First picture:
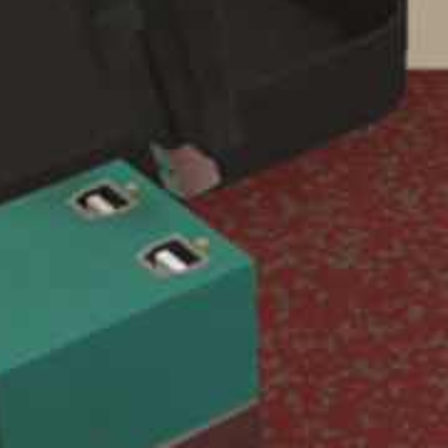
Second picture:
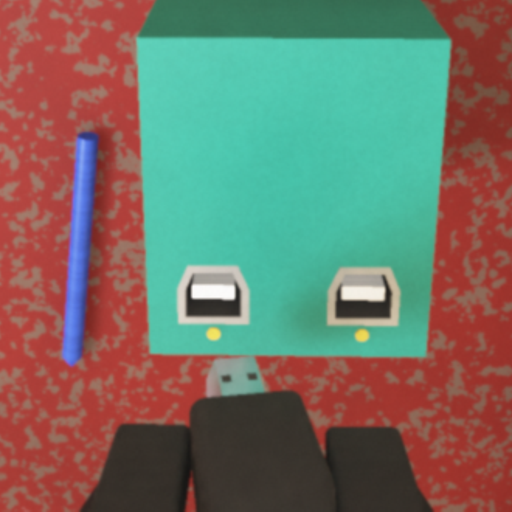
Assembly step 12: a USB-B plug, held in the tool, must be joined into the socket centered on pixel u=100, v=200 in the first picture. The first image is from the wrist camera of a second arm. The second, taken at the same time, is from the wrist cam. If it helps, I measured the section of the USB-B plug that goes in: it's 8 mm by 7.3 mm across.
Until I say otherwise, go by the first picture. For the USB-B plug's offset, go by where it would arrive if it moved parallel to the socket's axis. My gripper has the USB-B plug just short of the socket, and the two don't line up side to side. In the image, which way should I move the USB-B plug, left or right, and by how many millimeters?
Left, 16.3 mm
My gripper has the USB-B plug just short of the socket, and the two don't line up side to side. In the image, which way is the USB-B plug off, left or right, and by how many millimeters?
Right, 16.3 mm
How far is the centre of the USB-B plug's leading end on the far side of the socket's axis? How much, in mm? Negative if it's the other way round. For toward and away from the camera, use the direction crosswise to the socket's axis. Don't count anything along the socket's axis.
-12.5
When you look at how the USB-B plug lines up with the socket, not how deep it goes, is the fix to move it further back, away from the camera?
Yes
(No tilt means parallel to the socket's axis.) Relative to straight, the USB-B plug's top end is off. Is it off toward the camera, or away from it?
away
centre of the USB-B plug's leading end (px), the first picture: [191, 186]
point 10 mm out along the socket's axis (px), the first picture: [97, 154]
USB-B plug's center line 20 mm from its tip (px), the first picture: [159, 89]
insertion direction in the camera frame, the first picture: [0.00, 0.87, 0.48]
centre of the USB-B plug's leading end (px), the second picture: [234, 381]
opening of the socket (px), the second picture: [363, 296]
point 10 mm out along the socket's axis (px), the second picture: [372, 339]
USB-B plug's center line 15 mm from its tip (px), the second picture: [249, 444]
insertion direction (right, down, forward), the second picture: [0.02, -0.30, 0.95]
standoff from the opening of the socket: 10.0 mm
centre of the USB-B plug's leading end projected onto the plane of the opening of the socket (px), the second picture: [236, 336]
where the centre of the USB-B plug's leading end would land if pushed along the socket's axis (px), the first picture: [193, 233]
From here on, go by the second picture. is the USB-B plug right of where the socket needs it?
no
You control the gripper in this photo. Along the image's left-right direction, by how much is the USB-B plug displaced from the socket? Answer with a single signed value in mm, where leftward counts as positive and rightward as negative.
+19.7 mm
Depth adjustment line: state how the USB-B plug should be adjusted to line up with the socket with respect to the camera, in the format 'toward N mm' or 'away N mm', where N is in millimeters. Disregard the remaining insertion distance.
toward 5.7 mm
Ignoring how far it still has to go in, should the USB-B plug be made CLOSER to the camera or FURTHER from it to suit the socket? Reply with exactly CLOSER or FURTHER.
CLOSER
